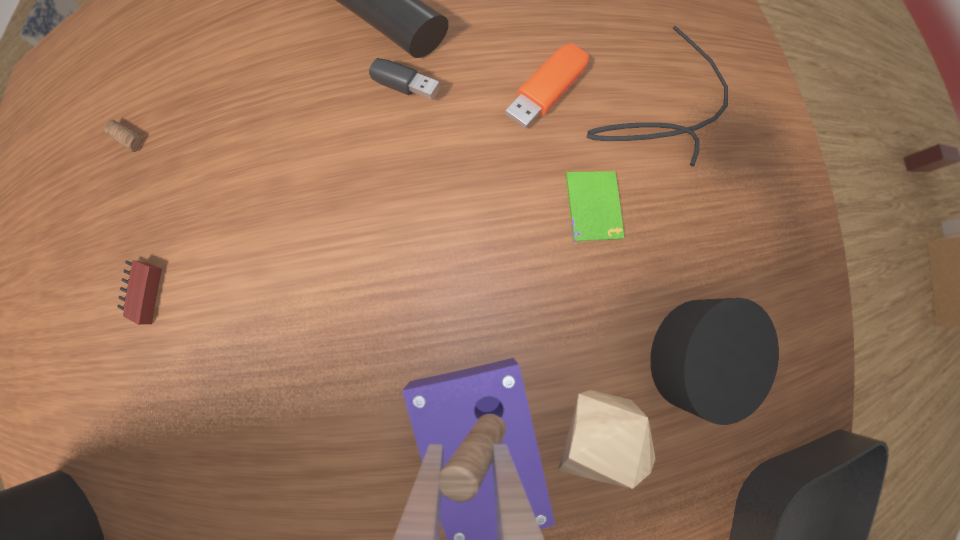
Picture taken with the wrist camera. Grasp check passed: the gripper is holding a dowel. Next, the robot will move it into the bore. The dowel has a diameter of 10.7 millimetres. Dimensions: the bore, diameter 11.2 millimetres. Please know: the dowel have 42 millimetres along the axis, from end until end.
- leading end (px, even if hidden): (491, 427)
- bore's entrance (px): (489, 410)
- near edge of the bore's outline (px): (486, 397)
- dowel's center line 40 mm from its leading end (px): (458, 482)
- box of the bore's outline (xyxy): [474, 397, 503, 424]
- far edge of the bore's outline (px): (491, 424)
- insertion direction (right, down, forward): [-0.03, 0.09, 1.00]
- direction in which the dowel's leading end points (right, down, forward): [0.23, 0.02, 0.97]
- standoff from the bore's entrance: 16.9 mm
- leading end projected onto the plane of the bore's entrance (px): (488, 414)
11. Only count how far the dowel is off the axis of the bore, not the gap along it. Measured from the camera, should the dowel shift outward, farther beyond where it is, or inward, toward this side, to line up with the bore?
Inward
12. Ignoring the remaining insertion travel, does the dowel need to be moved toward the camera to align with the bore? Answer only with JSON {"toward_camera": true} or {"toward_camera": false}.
{"toward_camera": true}
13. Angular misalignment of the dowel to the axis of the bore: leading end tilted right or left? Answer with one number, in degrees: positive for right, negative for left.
+15
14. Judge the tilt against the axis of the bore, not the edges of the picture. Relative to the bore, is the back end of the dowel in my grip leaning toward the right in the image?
No
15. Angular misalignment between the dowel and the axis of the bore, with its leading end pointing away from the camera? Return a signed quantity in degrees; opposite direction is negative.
-1
